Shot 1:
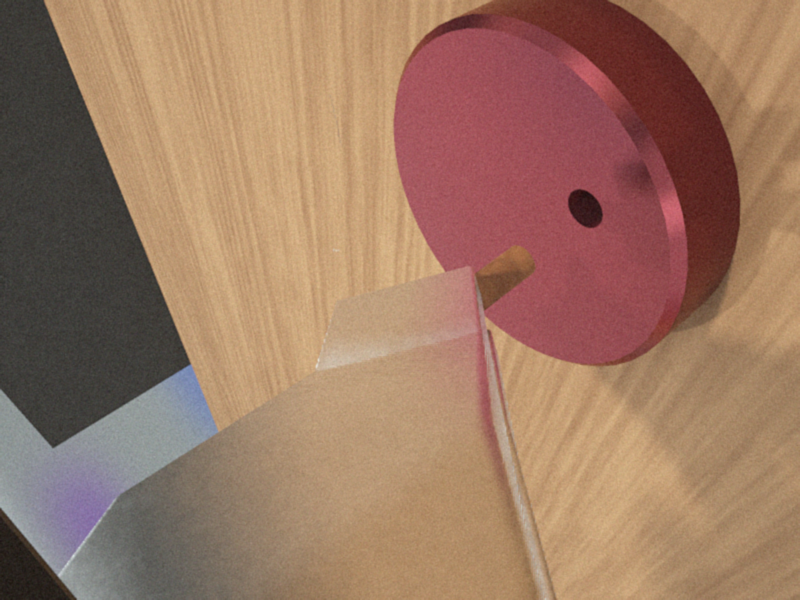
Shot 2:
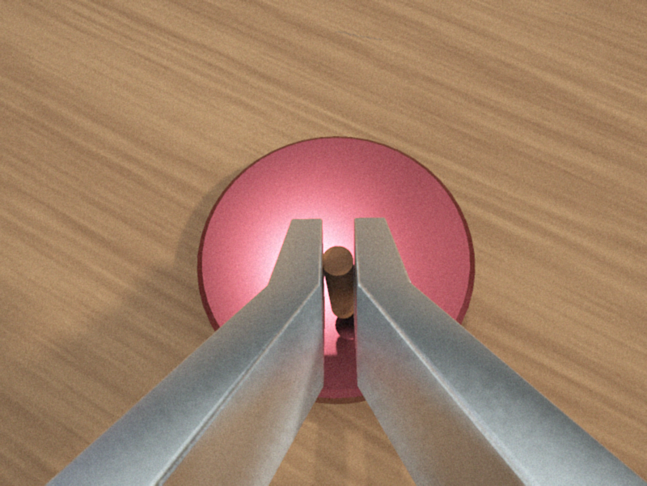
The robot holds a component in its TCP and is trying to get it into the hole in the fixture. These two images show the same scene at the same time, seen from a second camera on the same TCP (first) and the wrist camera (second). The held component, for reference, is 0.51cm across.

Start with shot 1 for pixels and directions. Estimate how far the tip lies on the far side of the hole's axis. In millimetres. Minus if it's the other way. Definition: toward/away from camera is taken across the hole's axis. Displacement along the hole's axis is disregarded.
1.3
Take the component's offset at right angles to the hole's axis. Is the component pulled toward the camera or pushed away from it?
pushed
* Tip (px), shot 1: [522, 259]
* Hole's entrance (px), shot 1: [584, 208]
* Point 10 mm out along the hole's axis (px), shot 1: [542, 238]
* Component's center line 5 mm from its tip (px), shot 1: [499, 277]
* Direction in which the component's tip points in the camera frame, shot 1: [0.75, -0.53, 0.39]
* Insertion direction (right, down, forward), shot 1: [0.76, -0.50, 0.41]
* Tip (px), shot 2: [343, 306]
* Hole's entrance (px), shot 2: [349, 324]
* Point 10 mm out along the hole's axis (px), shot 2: [350, 313]
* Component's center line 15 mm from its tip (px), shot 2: [340, 284]
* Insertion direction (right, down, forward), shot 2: [0.03, 0.37, 0.93]
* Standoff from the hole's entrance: 14.3 mm
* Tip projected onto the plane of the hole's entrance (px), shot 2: [343, 322]
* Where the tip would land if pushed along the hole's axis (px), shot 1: [584, 217]
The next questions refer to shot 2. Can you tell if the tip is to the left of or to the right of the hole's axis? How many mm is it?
1.5 mm left
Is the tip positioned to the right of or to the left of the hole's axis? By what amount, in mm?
1.5 mm left
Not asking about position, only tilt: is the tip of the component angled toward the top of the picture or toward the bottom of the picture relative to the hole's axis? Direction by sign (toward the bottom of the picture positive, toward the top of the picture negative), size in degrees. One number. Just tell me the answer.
0
